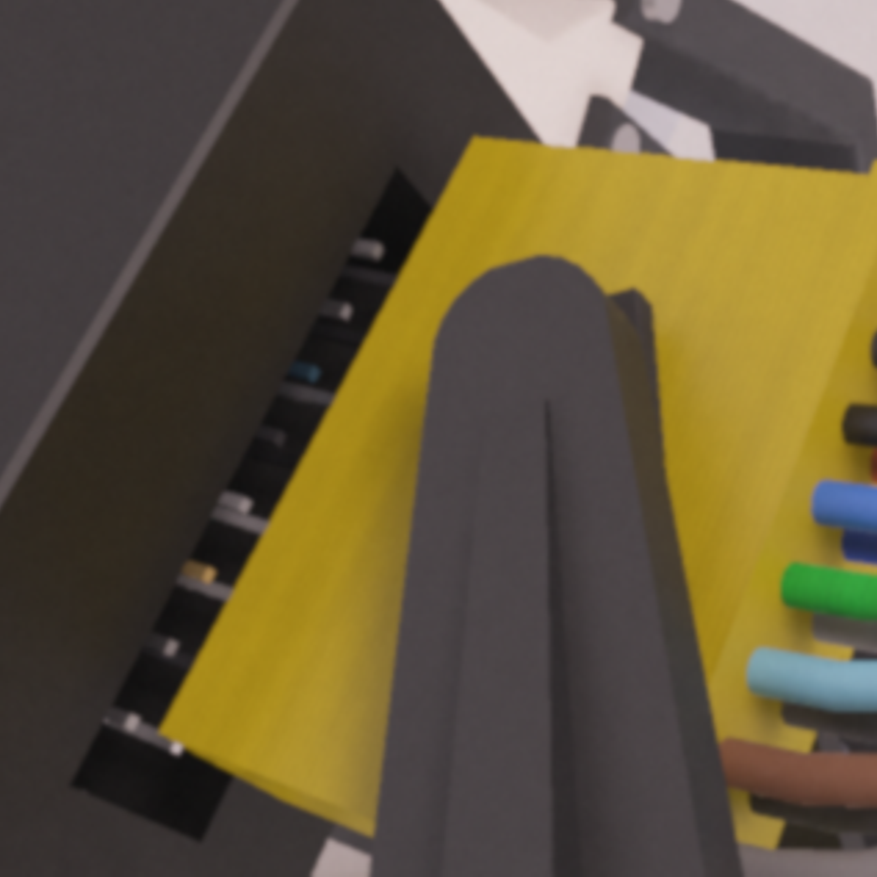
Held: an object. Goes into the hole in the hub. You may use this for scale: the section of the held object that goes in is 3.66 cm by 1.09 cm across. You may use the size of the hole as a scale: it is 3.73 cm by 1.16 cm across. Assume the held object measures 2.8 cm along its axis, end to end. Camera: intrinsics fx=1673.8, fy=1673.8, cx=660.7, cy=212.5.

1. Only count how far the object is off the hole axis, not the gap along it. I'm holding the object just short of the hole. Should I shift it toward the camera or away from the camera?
I should shift it toward the camera.

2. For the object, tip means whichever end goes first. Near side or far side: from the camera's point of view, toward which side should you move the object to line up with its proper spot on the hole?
Near side

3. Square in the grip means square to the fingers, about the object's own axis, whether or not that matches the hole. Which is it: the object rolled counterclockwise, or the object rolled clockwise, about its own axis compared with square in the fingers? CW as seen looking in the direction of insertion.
Clockwise

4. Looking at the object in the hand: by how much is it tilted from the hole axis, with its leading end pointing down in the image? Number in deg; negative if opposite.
1

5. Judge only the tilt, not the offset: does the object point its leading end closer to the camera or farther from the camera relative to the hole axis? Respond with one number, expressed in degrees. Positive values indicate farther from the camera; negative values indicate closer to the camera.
4

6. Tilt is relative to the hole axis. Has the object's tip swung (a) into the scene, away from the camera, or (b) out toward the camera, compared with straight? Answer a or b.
a

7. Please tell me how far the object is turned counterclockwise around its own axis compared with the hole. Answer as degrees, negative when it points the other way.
-1

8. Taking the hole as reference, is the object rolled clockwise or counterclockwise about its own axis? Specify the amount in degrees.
Clockwise, 1°
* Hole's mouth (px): (302, 492)
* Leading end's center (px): (378, 454)
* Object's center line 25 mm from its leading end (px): (761, 546)
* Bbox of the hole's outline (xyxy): [68, 165, 483, 843]
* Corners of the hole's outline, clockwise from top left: (396, 165), (483, 266), (201, 843), (68, 785)
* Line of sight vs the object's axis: 49°
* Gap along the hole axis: 3.7 mm
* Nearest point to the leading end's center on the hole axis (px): (351, 507)
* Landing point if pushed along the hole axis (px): (329, 441)
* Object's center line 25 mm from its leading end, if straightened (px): (773, 561)
